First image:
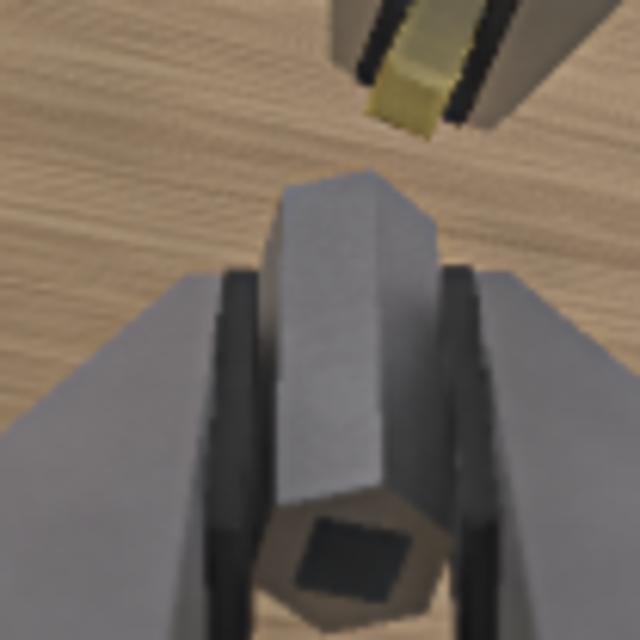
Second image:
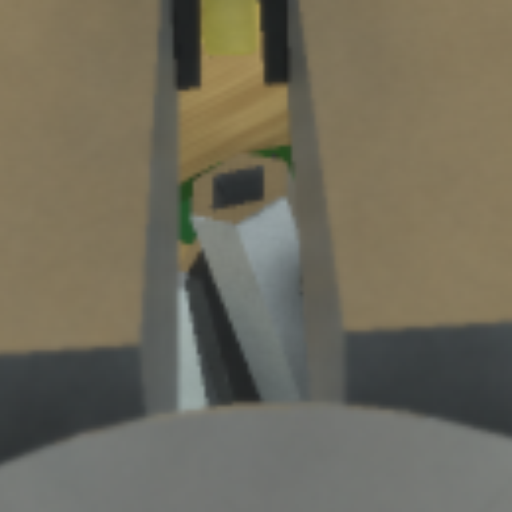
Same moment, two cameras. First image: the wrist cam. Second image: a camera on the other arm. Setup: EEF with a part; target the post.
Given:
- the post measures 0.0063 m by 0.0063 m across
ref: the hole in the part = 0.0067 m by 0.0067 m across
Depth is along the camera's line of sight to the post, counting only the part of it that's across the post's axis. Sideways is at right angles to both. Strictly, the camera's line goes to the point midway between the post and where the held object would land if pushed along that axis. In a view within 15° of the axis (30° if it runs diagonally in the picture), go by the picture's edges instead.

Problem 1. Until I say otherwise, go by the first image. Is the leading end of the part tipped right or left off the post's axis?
Left

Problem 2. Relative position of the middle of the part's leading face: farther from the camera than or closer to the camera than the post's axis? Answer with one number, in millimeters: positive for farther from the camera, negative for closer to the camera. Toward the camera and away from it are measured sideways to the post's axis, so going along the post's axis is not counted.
2.9

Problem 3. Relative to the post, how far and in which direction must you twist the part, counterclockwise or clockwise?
Twist it 3.9° clockwise.

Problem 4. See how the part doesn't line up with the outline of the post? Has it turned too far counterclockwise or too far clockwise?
counterclockwise

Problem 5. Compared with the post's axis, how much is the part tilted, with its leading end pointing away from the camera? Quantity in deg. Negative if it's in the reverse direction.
-5.1

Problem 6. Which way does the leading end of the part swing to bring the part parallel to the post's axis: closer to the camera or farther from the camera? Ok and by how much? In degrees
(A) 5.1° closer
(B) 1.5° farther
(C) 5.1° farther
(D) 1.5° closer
C
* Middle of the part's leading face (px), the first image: (348, 239)
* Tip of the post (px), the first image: (406, 101)
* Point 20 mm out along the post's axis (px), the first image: (363, 197)
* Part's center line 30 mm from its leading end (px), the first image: (351, 493)
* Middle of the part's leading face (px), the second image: (238, 187)
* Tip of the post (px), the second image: (231, 45)
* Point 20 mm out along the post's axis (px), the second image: (236, 186)
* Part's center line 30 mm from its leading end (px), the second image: (298, 351)
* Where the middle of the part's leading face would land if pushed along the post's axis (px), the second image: (232, 34)
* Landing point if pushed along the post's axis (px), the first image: (397, 130)

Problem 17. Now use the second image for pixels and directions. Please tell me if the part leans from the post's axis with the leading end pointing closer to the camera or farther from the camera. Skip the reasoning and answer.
Closer

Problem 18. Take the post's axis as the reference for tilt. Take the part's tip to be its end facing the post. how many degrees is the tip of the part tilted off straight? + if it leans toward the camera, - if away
+5.5°
